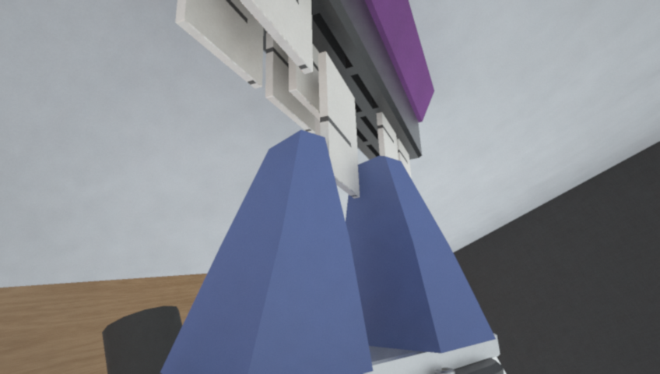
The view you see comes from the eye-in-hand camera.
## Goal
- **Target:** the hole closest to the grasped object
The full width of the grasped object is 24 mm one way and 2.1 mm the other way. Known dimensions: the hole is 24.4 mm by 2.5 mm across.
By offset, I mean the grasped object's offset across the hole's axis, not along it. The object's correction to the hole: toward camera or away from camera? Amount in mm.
Toward camera, 3.5 mm.
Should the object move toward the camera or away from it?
toward
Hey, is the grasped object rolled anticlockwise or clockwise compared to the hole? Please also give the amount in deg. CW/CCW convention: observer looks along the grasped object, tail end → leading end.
clockwise, 3°
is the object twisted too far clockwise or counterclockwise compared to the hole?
clockwise
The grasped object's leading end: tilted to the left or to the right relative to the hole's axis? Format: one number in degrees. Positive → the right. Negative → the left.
0
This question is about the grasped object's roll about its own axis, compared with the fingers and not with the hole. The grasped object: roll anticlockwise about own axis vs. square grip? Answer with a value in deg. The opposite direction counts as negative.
-28
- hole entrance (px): (334, 43)
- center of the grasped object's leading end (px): (338, 77)
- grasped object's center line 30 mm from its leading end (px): (342, 179)
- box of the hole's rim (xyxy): [310, 12, 353, 68]
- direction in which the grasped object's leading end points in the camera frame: [-0.03, -0.96, 0.29]
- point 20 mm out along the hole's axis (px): (337, 109)
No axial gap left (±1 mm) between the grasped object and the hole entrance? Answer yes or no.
no
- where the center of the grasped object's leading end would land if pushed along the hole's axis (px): (336, 52)
